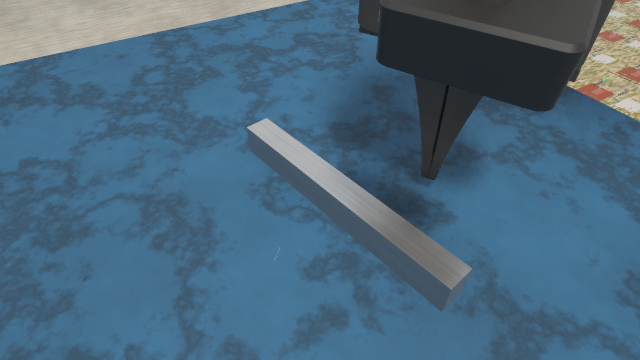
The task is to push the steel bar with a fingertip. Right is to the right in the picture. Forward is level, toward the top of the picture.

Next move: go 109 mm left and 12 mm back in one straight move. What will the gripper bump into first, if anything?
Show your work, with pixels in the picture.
Path of the gripper's tip: [428, 176] to [256, 189]
Height above the table: 10 mm to 10 mm
After 53 mm, a finger hits the steel bar at [336, 169].
Answer: The steel bar
